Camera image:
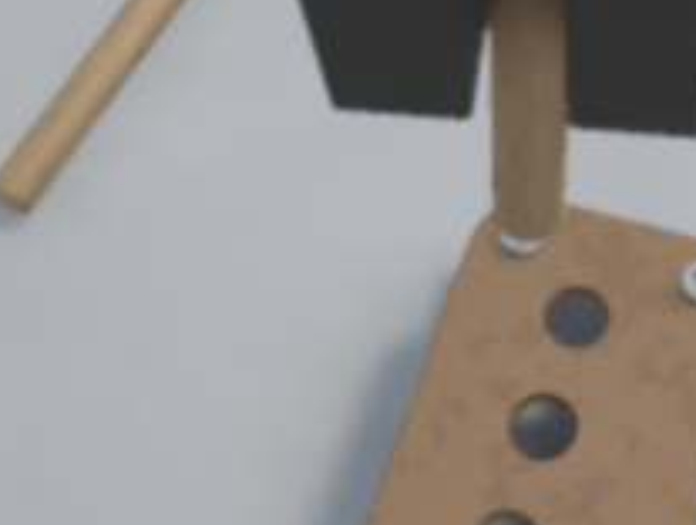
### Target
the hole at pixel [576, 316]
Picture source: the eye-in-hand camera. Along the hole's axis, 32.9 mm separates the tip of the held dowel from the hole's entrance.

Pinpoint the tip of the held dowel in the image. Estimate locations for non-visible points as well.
[528, 212]

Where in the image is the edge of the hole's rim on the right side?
[610, 315]

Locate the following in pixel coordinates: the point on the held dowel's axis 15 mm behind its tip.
[529, 115]

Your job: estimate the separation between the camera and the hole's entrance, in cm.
17.0 cm

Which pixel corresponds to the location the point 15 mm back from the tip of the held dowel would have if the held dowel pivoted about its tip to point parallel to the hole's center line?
[524, 120]

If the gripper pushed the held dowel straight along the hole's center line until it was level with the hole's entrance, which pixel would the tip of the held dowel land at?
[535, 368]

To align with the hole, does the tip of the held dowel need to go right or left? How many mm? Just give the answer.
4.3 mm right

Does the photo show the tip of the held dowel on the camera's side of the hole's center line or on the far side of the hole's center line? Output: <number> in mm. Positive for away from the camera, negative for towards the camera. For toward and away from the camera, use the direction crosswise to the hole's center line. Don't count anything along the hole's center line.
-5.4

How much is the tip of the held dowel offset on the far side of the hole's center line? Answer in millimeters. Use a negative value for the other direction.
-5.4

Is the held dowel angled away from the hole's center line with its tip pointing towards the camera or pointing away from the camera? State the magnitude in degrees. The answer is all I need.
1 deg towards

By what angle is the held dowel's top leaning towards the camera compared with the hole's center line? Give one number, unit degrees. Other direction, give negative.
-1
